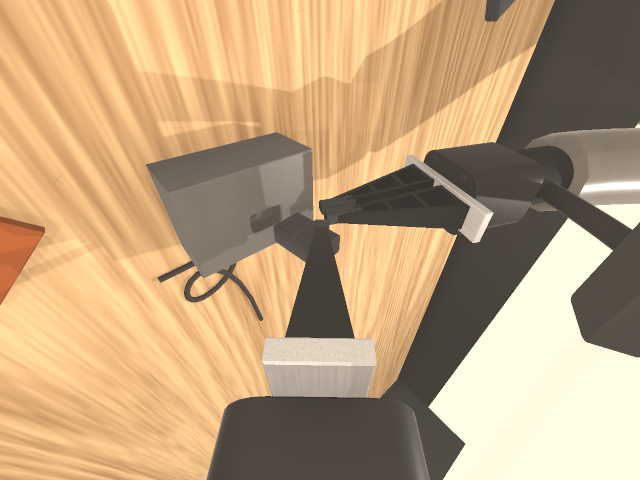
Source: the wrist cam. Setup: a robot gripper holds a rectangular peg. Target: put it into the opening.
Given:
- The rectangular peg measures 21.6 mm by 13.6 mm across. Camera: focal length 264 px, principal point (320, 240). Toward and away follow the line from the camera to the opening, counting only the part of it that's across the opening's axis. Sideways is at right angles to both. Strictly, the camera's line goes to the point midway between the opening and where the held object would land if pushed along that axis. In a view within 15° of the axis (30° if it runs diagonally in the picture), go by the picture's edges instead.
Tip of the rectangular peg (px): (287, 227)
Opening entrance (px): (267, 219)
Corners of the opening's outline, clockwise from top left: (250, 217), (280, 204), (282, 222), (253, 235)
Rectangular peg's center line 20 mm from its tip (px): (310, 241)
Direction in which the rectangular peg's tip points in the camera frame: [-0.73, -0.44, 0.53]
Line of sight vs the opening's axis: 43 degrees
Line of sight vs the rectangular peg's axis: 51 degrees
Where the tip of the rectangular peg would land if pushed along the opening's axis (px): (276, 218)
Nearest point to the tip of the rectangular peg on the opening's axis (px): (278, 229)
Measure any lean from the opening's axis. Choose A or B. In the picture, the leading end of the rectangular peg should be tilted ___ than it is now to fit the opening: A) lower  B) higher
B
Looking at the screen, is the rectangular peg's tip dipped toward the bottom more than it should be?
Yes
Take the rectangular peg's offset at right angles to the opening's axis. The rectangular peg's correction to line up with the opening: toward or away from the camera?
Toward
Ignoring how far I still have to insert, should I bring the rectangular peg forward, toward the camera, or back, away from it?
I should bring it forward.
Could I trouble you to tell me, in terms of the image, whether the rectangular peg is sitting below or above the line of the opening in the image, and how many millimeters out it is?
Above, 4.7 mm
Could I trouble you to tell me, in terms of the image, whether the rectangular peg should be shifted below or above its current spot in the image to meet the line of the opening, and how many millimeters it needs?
Below, 4.7 mm
